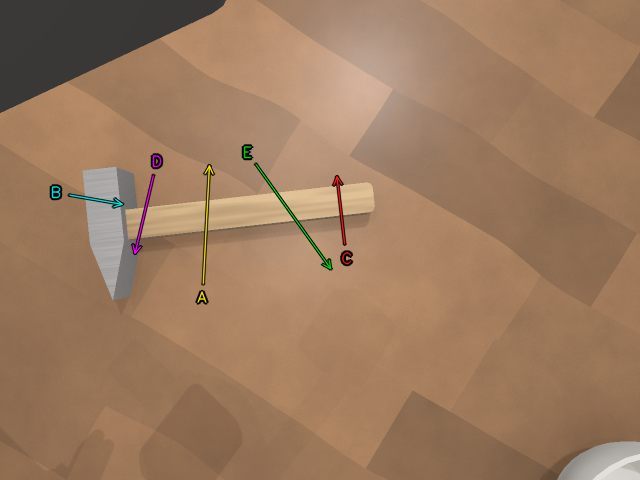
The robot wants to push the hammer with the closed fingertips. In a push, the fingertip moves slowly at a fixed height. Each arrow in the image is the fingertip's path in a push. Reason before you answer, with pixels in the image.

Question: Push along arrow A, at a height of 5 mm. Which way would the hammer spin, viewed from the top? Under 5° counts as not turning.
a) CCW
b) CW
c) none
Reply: Center of mass: (130, 221)
Path: (203, 283) to (209, 165)
Looking along the push, its line passes 46 mm right of the center of mass.
Pushing on the right turns it counterclockwise.
Answer: a
